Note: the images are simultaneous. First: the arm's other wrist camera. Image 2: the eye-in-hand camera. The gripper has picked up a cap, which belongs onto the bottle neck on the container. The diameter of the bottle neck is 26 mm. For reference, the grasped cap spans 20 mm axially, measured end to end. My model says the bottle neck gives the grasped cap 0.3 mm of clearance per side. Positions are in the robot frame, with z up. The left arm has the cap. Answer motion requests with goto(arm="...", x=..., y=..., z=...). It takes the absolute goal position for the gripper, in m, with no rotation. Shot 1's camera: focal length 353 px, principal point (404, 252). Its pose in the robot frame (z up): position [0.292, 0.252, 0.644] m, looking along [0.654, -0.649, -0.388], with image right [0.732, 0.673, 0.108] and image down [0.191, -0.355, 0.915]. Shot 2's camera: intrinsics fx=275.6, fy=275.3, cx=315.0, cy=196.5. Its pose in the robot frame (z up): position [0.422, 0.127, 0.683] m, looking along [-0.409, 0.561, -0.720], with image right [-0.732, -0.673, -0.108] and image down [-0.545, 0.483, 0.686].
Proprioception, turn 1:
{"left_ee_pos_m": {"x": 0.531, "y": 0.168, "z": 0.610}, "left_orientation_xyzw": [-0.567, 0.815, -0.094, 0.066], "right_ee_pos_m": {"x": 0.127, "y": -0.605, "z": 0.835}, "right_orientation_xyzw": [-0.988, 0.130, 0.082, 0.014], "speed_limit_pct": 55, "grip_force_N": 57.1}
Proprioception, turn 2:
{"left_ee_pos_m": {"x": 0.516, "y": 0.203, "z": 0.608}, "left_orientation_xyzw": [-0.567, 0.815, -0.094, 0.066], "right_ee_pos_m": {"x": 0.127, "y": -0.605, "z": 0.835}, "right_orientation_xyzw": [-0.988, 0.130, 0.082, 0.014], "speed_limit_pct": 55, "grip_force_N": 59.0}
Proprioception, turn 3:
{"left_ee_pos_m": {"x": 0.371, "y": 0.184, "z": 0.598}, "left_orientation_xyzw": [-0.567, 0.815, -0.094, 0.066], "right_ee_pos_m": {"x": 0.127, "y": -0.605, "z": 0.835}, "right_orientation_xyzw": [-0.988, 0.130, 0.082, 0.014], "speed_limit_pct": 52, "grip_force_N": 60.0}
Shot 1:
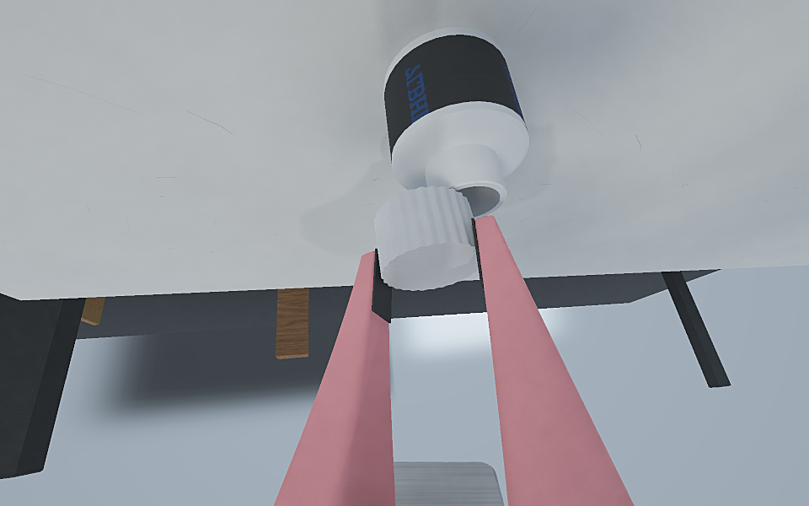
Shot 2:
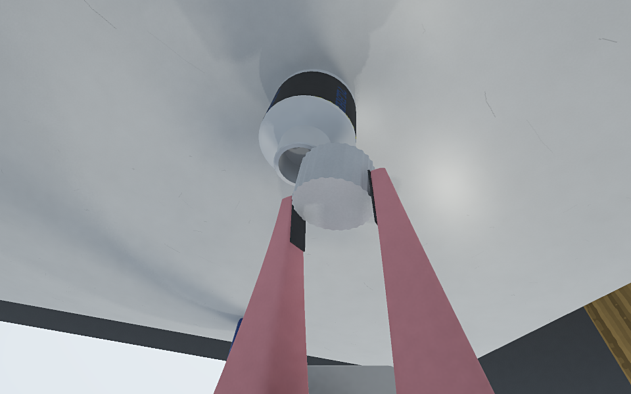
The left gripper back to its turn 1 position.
goto(arm="left", x=0.531, y=0.168, z=0.610)
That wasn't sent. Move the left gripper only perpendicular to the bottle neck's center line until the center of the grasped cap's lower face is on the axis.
goto(arm="left", x=0.382, y=0.196, z=0.598)
